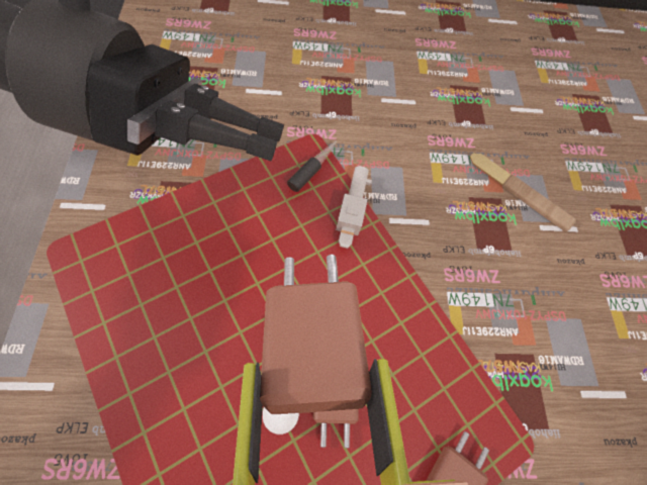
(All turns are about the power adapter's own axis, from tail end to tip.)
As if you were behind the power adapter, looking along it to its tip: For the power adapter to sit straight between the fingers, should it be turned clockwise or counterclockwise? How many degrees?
clockwise, 5 degrees

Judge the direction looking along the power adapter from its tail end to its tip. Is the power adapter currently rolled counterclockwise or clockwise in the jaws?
counterclockwise
